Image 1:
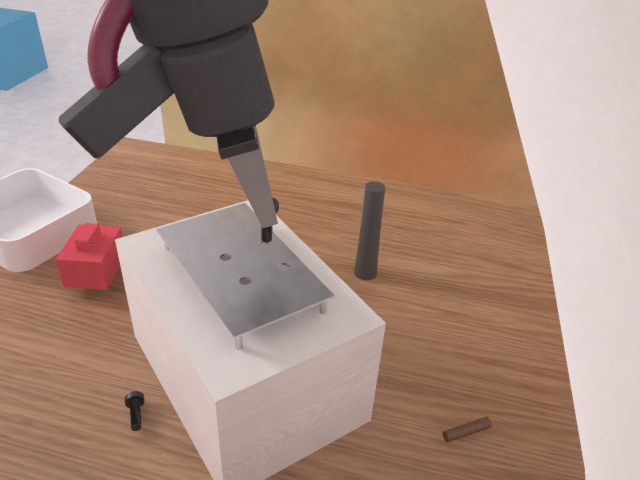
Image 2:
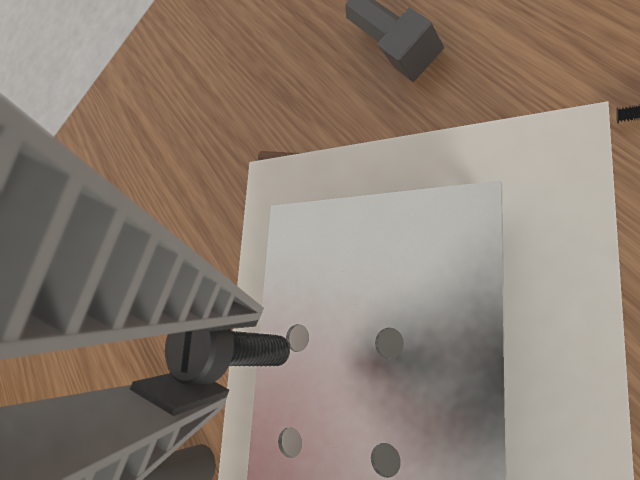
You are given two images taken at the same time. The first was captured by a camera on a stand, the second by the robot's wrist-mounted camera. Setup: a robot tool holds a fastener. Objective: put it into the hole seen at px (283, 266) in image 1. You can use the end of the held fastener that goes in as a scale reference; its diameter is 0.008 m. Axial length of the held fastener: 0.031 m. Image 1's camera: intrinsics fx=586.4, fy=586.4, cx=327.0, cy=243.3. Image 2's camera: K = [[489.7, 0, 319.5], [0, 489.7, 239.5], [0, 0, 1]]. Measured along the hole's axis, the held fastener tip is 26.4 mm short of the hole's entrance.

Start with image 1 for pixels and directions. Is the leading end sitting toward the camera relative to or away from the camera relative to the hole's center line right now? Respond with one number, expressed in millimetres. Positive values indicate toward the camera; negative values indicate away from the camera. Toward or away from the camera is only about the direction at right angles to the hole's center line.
+2.3
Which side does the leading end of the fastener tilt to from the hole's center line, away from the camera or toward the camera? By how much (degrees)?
toward, 1°
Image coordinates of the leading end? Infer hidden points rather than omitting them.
[266, 239]
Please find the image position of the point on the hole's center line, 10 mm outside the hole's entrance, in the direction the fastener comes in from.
[283, 256]
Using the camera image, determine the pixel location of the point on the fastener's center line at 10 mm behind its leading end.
[266, 227]
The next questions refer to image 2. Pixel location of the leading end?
[278, 350]
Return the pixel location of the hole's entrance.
[297, 337]
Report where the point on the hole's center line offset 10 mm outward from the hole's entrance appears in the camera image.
[279, 336]
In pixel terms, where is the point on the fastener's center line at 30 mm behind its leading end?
[190, 346]
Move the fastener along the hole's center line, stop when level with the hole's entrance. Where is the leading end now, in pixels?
[328, 352]
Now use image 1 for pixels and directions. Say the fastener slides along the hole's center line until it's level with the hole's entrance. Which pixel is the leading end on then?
[266, 268]
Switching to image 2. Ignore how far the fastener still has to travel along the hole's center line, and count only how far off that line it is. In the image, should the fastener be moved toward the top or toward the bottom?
Top
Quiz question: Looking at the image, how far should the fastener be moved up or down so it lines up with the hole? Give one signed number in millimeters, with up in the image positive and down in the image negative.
+3.8 mm
